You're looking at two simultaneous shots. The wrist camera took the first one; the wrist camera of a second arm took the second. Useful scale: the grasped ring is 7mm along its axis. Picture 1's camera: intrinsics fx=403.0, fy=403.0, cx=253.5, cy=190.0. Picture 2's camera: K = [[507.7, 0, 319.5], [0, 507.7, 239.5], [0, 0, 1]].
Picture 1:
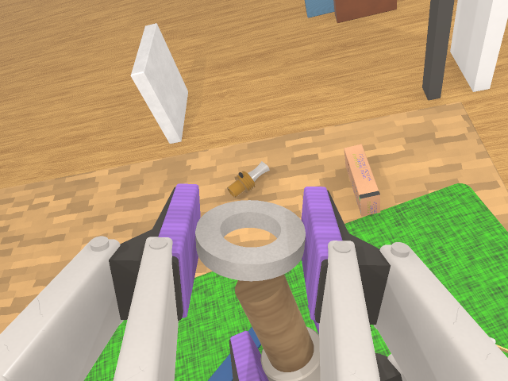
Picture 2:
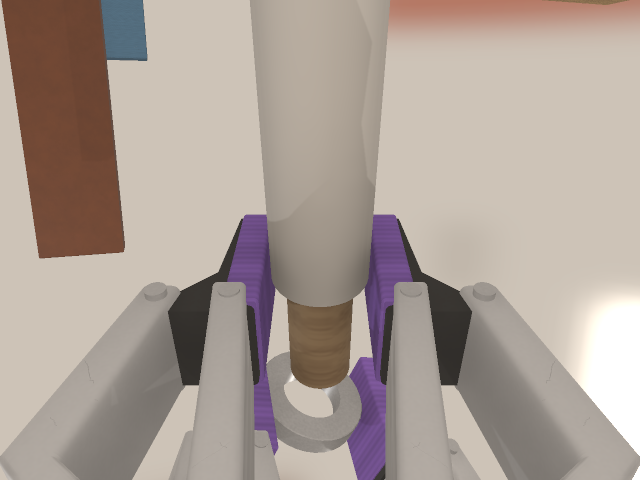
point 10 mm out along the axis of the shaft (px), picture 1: (249, 260)
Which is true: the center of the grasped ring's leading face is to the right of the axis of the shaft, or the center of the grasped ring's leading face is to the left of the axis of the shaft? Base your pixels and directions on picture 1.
right
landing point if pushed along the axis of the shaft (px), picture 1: (265, 278)
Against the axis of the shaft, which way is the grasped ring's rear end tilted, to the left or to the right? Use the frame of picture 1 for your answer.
right
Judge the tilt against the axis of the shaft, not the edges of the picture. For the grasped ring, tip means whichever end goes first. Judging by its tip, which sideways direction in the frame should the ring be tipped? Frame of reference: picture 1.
Right
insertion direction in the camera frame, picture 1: [0.34, 0.82, 0.45]
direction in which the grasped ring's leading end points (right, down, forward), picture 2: [0.35, -0.79, -0.50]
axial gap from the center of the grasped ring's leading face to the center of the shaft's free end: 15.2 mm
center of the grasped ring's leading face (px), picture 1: (250, 244)
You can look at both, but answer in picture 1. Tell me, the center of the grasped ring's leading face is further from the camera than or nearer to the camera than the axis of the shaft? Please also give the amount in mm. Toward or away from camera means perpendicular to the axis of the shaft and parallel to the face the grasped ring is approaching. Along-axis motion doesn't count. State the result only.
0.7 mm further
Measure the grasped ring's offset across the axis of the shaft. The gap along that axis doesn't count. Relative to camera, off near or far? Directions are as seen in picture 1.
Far
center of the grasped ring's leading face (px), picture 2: (312, 391)
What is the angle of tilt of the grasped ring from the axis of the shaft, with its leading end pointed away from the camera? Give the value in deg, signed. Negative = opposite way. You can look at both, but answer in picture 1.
7
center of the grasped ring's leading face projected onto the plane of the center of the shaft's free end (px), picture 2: (311, 361)
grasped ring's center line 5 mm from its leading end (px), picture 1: (250, 232)
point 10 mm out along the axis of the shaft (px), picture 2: (320, 384)
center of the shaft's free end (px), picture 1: (259, 282)
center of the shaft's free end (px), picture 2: (320, 364)
